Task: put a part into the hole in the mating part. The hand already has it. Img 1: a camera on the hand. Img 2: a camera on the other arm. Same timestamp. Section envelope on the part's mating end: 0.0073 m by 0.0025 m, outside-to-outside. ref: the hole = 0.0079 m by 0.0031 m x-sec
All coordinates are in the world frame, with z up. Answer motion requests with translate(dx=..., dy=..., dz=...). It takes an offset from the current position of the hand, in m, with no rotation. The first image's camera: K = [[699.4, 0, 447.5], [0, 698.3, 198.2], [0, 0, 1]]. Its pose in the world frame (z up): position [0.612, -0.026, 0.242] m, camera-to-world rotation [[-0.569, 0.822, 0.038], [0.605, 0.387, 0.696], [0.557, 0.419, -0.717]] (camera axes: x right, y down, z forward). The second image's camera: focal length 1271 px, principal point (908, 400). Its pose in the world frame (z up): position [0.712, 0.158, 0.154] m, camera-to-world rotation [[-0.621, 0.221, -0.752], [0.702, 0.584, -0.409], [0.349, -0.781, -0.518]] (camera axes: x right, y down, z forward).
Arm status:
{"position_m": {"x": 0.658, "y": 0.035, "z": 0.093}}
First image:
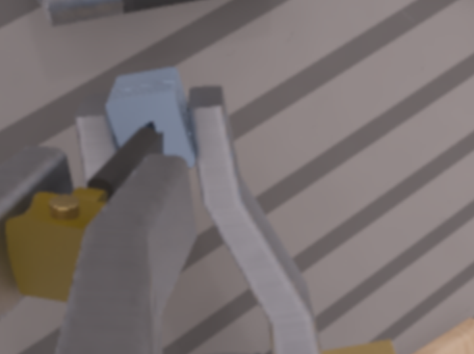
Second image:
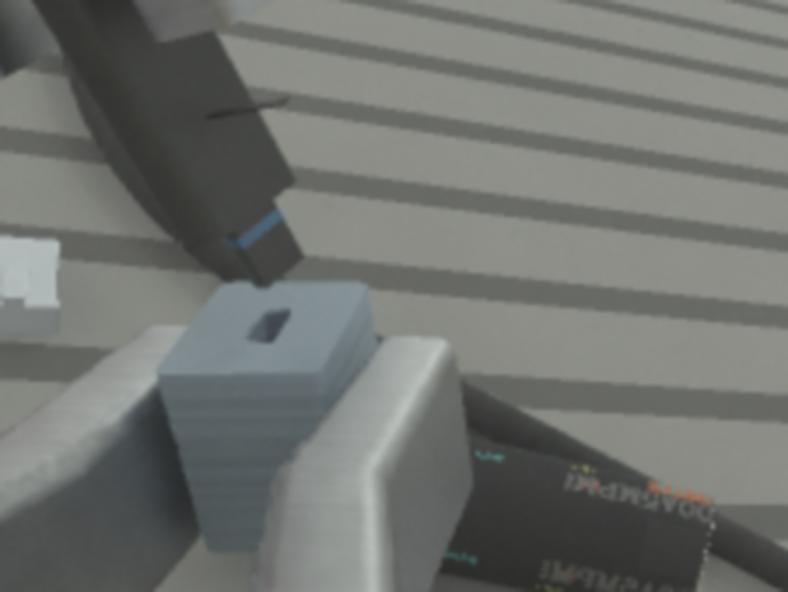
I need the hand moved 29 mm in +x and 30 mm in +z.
translate(dx=0.029, dy=0.000, dz=0.030)
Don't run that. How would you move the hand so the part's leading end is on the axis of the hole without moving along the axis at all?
translate(dx=0.002, dy=-0.001, dz=-0.001)
